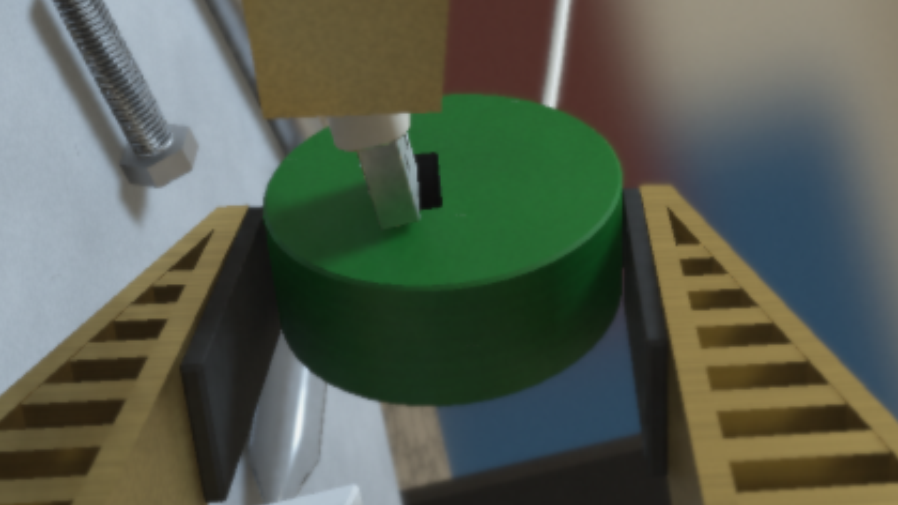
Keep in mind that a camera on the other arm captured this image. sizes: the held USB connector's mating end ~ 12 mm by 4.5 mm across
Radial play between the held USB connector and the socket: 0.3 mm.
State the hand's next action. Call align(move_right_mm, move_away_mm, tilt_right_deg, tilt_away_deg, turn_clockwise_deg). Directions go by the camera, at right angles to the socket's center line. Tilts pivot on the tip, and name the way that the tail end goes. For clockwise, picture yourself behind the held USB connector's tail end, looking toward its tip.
align(2.4, 4.0, 9, -1, 0)
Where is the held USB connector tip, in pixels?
(399, 198)
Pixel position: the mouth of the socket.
(418, 180)
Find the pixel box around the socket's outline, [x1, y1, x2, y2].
[395, 151, 443, 212]
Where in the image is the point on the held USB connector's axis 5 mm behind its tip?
(388, 162)
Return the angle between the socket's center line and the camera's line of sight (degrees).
58 deg
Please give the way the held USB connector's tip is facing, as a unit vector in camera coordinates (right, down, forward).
[0.17, 0.89, 0.43]
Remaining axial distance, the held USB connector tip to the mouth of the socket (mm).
0.5 mm
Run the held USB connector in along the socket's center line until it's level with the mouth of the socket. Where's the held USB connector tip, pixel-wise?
(399, 201)
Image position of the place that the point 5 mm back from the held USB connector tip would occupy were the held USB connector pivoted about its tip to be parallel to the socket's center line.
(395, 161)
